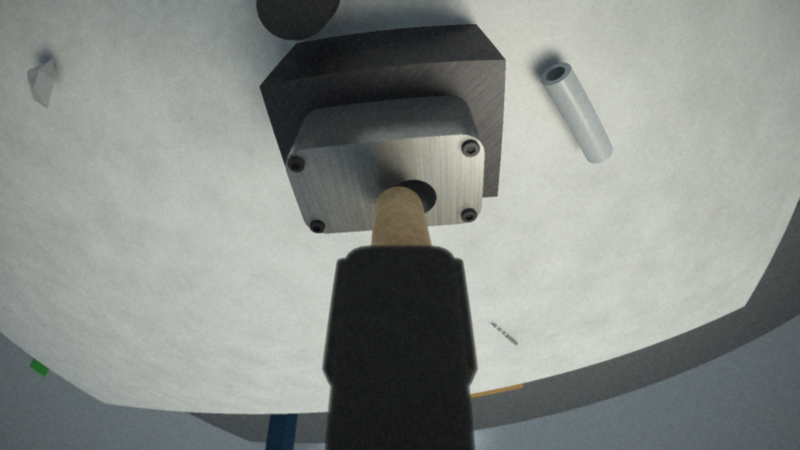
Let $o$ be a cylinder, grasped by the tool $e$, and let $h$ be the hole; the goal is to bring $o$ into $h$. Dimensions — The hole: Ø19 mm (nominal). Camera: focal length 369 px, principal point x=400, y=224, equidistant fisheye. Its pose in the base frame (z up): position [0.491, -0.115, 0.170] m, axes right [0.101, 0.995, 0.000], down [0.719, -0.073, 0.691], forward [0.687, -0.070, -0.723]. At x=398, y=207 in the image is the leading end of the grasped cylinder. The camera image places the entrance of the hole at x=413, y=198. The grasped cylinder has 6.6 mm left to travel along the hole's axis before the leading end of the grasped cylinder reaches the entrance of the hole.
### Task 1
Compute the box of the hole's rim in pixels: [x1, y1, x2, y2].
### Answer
[389, 179, 436, 215]
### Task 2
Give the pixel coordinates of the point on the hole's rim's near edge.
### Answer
x=413, y=179
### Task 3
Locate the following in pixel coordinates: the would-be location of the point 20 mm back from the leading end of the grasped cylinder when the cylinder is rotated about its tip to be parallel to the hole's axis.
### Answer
x=398, y=245
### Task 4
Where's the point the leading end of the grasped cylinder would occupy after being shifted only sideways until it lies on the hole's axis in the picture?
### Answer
x=413, y=209
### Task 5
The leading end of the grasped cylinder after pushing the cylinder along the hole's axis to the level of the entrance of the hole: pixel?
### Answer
x=398, y=197
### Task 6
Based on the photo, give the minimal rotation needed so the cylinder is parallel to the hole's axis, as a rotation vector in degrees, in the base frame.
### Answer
[4, 19, 0]
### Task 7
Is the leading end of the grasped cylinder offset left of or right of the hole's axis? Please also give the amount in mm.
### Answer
5.8 mm left
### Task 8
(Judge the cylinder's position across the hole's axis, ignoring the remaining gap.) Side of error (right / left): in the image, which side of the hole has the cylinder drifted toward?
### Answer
Left
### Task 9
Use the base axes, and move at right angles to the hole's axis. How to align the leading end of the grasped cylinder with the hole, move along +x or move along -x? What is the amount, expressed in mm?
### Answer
1.3 mm +x
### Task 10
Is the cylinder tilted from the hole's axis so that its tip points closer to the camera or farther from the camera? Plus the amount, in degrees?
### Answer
19 deg farther
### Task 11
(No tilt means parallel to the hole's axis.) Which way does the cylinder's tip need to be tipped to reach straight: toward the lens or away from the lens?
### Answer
Toward the lens, by 19°.
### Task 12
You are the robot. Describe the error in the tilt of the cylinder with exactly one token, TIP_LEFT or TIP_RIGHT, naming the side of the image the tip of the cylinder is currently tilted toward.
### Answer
TIP_LEFT
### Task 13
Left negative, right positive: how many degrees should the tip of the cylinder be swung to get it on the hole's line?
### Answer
2°
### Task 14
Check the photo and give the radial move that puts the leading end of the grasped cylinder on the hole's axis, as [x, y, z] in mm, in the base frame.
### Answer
[1.3, 5.8, 0.0]
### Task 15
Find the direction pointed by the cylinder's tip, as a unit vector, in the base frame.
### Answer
[0.33, -0.06, -0.94]
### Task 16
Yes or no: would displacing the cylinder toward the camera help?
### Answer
No
